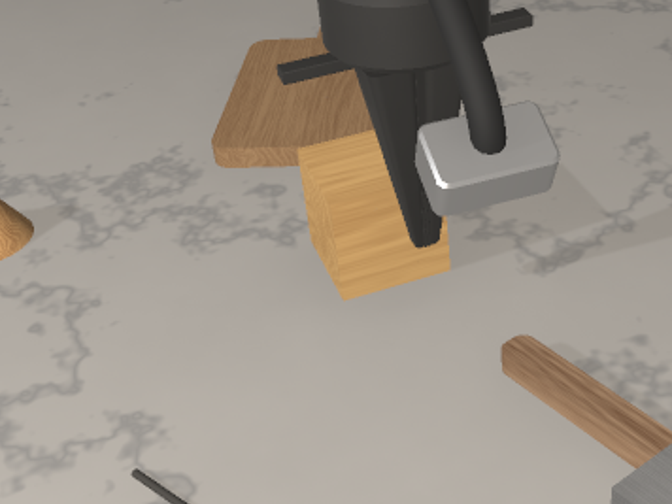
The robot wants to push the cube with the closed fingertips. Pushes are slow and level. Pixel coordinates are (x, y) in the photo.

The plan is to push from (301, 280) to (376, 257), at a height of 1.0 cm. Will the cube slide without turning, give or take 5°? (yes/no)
no
